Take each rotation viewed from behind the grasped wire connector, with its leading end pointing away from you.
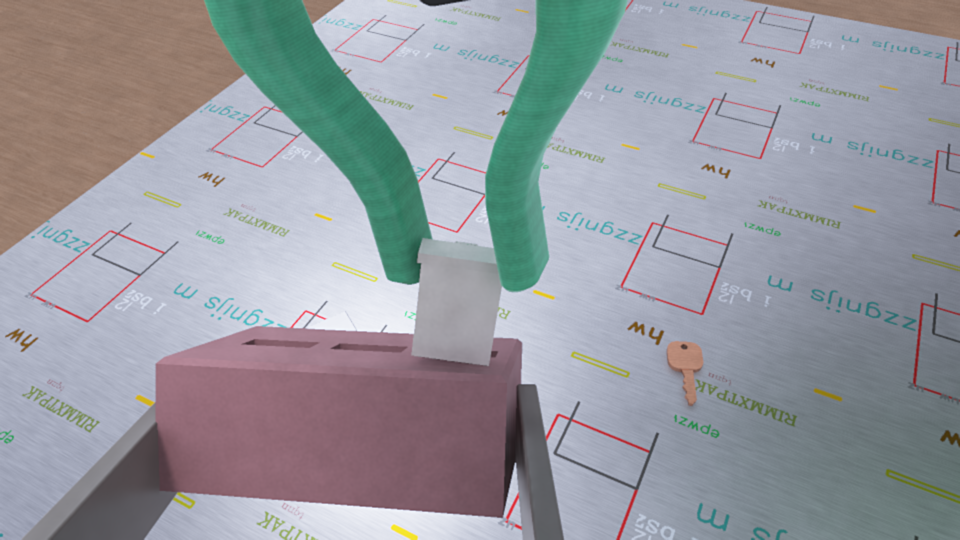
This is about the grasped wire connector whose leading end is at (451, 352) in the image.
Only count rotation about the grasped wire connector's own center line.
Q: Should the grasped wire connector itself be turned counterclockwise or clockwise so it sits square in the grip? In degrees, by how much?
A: 20° clockwise

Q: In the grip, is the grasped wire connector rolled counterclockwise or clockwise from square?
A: Counterclockwise
